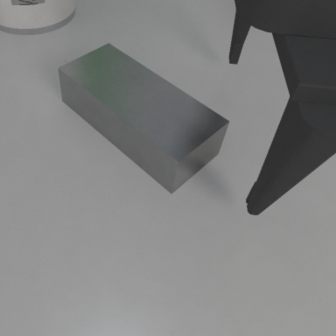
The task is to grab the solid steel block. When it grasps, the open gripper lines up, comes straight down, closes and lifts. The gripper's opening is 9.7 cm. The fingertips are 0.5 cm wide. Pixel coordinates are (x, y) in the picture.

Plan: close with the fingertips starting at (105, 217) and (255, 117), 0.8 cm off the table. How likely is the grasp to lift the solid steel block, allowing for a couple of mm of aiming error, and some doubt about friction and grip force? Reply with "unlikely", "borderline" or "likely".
borderline
